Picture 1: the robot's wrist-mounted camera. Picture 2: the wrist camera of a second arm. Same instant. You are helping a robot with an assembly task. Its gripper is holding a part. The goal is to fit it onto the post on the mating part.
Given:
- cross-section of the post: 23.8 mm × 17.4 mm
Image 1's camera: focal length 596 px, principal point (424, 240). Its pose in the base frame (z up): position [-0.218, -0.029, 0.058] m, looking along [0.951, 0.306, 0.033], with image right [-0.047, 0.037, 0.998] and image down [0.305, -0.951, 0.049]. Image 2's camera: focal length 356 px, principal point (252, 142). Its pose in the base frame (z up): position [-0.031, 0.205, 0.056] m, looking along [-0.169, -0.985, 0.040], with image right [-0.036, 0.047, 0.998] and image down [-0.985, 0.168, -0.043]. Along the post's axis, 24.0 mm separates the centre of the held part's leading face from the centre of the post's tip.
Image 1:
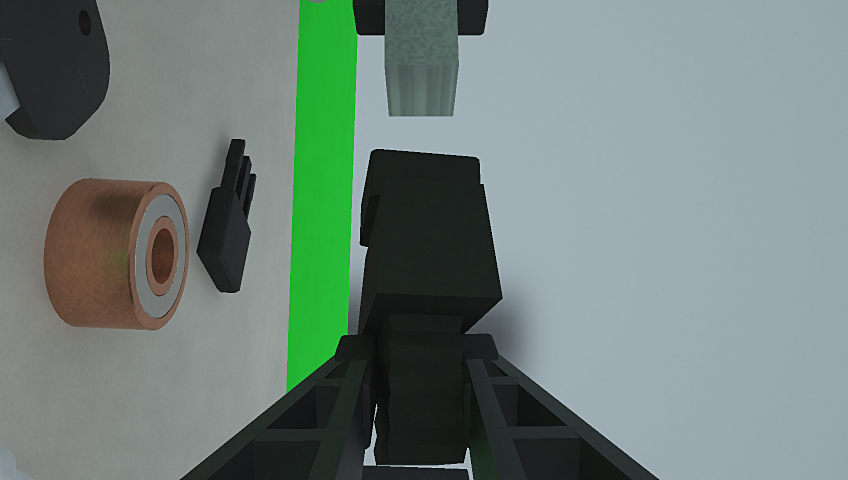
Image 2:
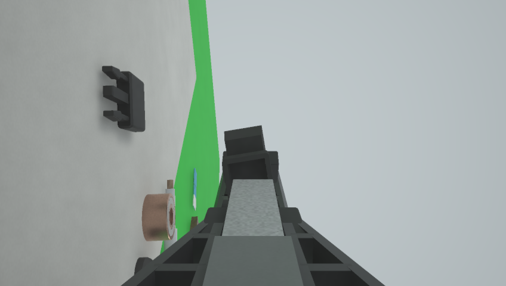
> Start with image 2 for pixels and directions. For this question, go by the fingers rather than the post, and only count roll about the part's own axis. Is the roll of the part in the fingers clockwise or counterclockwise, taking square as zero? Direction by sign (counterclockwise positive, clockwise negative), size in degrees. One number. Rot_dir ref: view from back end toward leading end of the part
-9
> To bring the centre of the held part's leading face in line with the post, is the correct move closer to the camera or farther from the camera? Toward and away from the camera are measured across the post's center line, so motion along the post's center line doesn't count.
farther
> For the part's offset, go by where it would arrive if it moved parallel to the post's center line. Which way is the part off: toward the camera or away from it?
Toward the camera, 1.9 mm.
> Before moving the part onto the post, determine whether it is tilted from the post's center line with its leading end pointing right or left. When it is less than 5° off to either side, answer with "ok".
ok
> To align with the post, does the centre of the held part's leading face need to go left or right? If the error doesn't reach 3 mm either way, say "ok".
ok
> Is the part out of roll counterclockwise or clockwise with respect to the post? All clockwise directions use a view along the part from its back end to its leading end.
clockwise
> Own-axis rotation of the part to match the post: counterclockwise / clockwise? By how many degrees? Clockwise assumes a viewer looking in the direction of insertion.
counterclockwise, 9°
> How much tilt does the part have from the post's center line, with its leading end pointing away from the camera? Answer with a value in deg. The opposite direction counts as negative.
-4
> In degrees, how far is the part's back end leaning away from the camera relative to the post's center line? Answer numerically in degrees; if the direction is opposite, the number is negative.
4
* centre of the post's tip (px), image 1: (421, 92)
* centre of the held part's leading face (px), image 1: (415, 183)
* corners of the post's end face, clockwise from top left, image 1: (384, 65), (458, 65), (453, 116), (388, 116)
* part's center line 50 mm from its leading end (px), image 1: (416, 394)
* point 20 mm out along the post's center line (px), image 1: (422, 165)
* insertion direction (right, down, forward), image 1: [-0.01, -0.95, 0.30]
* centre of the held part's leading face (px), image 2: (250, 185)
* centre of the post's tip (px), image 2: (253, 205)
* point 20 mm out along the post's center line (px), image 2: (253, 191)
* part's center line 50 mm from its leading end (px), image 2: (250, 168)
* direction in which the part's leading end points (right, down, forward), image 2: [0.00, 0.10, -0.99]
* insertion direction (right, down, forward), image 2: [0.00, 0.17, -0.99]
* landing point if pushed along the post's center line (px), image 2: (249, 200)
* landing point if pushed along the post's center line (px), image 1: (415, 97)
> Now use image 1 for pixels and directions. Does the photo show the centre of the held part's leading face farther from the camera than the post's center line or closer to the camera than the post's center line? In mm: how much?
farther, 1.9 mm
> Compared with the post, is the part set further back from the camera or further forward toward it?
Further back
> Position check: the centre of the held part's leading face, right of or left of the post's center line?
left
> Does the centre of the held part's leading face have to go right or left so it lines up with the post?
right
